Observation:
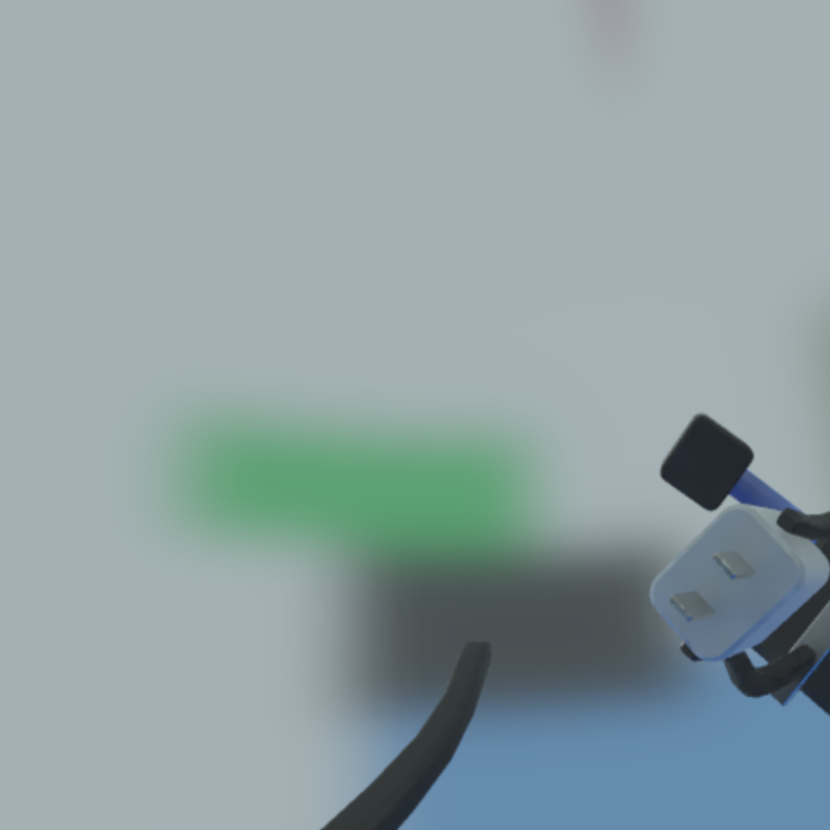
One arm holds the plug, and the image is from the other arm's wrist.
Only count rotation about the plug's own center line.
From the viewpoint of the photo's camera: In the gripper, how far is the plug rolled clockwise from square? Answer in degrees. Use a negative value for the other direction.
9
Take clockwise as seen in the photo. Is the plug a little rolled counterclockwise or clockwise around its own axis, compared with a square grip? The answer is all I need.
clockwise
